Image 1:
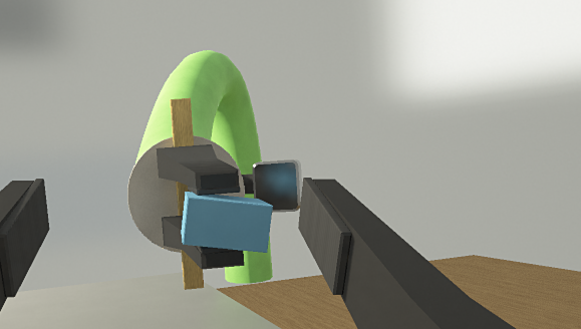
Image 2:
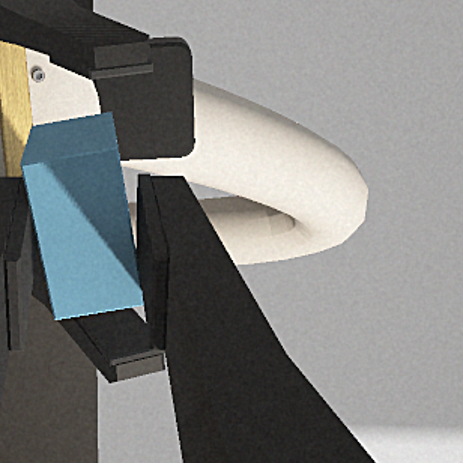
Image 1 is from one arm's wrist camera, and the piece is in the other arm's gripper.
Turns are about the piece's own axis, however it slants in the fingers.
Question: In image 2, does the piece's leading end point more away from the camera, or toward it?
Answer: away
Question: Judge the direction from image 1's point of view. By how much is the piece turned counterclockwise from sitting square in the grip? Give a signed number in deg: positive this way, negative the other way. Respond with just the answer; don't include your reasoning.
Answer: -10
